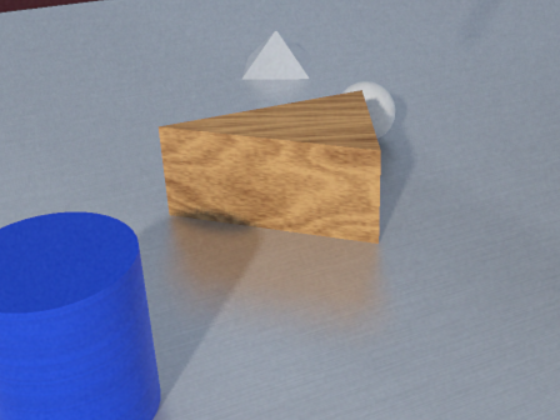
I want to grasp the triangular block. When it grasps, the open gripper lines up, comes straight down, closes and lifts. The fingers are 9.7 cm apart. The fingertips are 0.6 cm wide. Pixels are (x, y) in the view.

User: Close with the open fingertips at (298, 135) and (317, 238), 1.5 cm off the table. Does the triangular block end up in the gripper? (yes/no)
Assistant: yes
